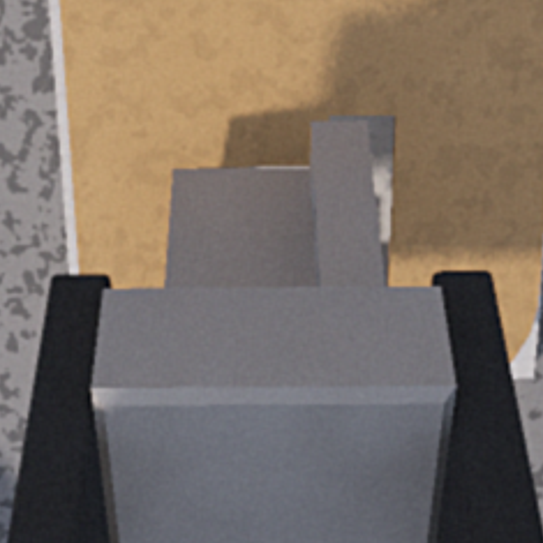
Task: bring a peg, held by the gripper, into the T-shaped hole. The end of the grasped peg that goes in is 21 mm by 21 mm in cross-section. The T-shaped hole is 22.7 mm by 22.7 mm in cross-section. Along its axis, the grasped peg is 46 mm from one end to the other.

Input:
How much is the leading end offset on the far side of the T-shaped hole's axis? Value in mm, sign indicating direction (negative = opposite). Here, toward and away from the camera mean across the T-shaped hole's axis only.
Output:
-4

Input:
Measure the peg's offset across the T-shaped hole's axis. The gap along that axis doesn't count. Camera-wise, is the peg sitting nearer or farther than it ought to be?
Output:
nearer

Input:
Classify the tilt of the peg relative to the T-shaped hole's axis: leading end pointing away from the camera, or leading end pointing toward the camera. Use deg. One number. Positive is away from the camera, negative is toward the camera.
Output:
-16

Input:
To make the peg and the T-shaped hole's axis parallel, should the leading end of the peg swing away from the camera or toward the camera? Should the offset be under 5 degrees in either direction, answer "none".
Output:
away

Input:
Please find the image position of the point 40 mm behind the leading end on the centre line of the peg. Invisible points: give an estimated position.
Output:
(272, 464)

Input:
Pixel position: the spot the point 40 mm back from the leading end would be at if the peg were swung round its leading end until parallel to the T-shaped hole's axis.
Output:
(275, 362)

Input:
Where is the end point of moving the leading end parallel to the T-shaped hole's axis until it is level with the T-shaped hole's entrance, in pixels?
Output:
(267, 180)

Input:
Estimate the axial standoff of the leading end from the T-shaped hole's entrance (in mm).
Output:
7 mm

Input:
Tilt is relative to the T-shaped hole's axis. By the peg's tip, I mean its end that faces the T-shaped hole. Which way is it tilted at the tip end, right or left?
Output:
right

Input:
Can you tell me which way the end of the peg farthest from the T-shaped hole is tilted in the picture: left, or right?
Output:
Left

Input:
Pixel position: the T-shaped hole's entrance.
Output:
(295, 210)

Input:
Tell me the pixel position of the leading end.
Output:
(268, 201)

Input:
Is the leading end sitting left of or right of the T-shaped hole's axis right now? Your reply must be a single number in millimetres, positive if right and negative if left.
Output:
-3

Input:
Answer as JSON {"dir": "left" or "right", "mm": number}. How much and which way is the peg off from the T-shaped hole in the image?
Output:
{"dir": "left", "mm": 3}

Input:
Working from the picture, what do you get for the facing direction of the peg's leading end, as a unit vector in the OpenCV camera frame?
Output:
[0.01, -0.68, 0.73]

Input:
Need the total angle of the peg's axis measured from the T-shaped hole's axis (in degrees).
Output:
16 degrees
